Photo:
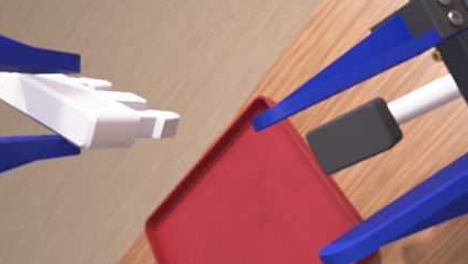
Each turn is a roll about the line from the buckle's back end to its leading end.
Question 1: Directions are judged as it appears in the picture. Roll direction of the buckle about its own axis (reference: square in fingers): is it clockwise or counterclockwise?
Clockwise

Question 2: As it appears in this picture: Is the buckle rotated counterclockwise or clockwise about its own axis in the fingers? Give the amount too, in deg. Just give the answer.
Clockwise, 19°

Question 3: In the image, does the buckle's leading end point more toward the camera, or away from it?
Away
